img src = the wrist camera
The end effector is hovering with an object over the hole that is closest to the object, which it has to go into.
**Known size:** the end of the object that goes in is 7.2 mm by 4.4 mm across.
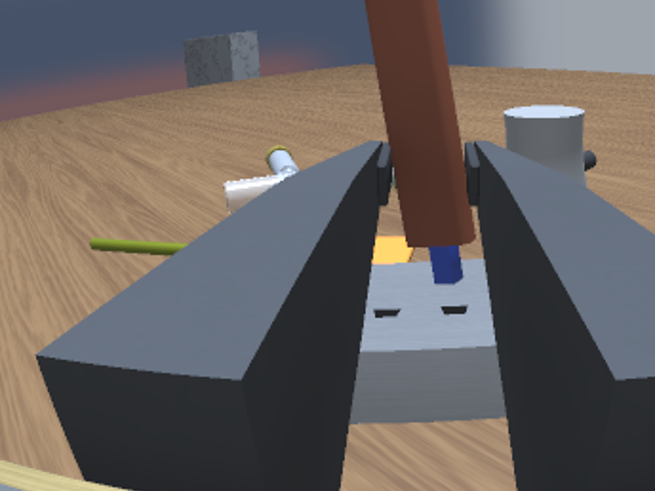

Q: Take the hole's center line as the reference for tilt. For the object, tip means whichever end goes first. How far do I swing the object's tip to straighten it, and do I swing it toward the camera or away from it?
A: 6°, away from the camera
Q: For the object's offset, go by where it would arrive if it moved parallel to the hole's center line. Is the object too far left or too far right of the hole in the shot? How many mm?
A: Left, 1.5 mm
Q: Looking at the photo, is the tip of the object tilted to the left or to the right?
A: To the right.
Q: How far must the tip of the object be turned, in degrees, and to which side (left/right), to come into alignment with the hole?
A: 6 degrees, left
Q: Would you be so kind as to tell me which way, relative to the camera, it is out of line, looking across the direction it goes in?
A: Toward the camera
